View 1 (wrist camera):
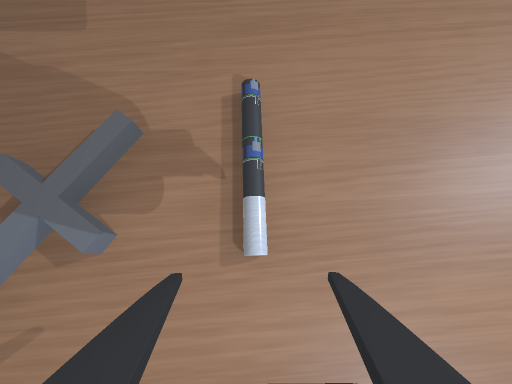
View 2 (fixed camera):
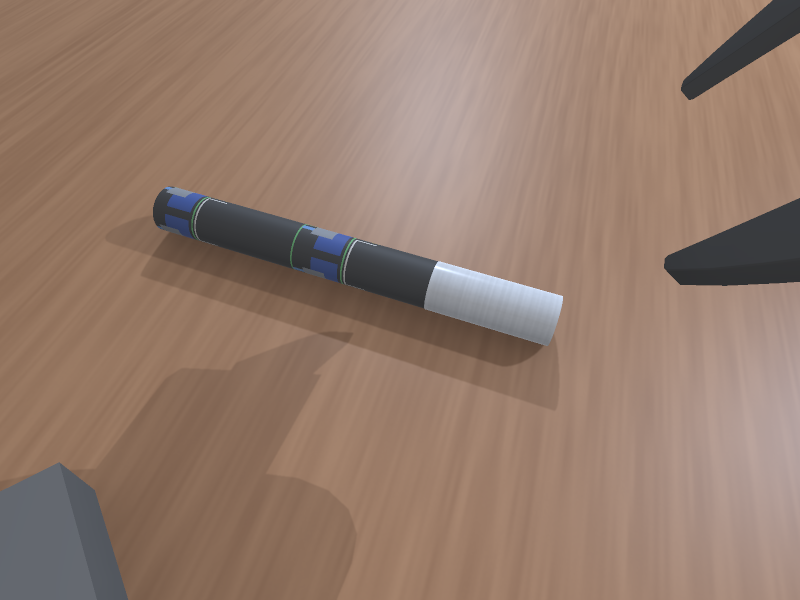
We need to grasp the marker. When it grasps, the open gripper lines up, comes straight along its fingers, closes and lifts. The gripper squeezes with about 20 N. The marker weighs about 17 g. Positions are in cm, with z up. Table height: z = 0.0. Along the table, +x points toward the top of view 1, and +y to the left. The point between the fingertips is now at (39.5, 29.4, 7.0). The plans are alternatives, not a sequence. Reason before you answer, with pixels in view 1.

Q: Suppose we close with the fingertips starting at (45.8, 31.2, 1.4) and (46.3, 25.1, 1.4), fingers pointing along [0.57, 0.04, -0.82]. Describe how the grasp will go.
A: Open fingertips: (229, 179) and (313, 173)
Their height above the table: 1.4 cm
Way in: clear.
The fingers overlap it by 0.4 cm from their tips.
They meet a corner or a slope.
That's too steep for friction to hold.
Answer: It slips out as the fingers close.

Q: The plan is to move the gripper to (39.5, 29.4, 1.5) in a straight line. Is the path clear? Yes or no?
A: Path of the gripper's tip: (255, 276) to (255, 271)
Height above the table: 7.0 cm to 1.5 cm
Nothing is in the way.
Answer: Yes

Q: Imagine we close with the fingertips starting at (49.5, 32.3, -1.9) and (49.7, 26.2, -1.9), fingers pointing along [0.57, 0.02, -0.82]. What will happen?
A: Open fingertips: (223, 153) and (290, 151)
Their height above the table: -1.9 cm
Way in: a finger hits the table at (219, 159).
Answer: A finger hits the table on the way in.

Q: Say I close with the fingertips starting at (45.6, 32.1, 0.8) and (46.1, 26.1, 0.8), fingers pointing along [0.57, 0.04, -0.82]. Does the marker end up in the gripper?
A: Open fingertips: (217, 183) and (299, 178)
Their height above the table: 0.8 cm
Way in: clear.
The fingers overlap it by 1.1 cm from their tips.
Width at the pads: 1.5 cm
Once gripped, the pads press on it head-on.
Weight: about 17 g
Center of mass: (252, 161)
The pads can hold that.
Answer: Yes.

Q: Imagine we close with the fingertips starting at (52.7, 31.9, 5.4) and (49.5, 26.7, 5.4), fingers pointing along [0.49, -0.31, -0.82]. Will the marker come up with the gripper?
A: Open fingertips: (216, 56) and (299, 98)
Their height above the table: 5.4 cm
Way in: clear.
Between the pads: nothing. They close 4.5 cm short of it.
Answer: No.
